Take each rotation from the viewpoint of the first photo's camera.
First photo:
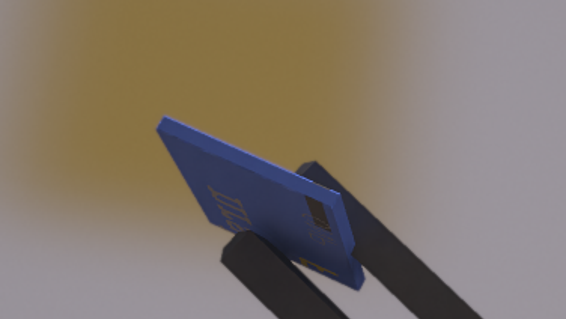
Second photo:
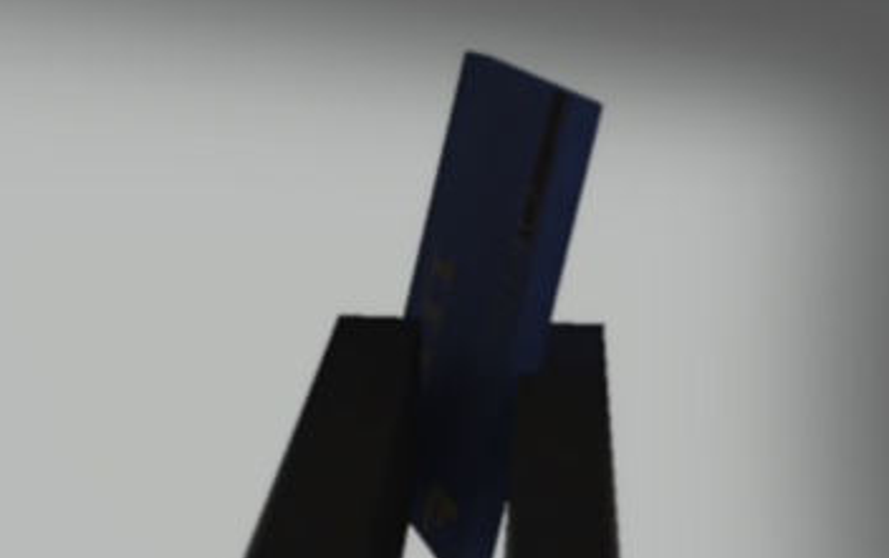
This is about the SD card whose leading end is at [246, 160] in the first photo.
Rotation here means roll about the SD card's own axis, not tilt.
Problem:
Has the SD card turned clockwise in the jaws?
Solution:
no

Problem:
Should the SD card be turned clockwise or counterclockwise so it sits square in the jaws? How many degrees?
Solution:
19° clockwise
